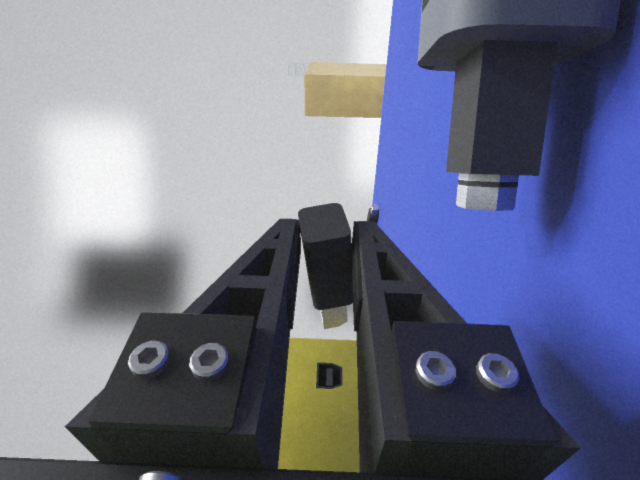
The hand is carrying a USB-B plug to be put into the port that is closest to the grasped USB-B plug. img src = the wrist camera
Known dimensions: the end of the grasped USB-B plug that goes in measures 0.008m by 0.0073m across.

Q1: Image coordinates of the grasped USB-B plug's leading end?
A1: (333, 316)
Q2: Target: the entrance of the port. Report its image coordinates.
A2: (329, 375)
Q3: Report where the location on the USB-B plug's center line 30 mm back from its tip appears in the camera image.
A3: (325, 241)
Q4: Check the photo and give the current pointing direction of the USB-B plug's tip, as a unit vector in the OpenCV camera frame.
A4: [0.09, 0.75, 0.66]
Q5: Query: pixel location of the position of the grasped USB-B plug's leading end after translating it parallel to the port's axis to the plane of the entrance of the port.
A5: (330, 371)
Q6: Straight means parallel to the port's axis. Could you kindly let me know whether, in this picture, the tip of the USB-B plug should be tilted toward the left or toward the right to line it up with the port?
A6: The tip should be tilted toward the left.
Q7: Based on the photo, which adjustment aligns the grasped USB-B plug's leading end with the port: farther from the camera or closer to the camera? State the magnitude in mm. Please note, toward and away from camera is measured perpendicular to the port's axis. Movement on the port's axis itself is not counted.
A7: closer, 1.5 mm
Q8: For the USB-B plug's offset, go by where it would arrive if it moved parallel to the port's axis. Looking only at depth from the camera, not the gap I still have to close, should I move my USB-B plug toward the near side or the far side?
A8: Toward the near side.
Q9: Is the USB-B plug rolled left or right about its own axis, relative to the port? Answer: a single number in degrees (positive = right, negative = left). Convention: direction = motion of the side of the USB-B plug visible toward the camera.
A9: 11
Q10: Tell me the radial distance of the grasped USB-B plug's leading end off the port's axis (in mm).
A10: 1.5 mm
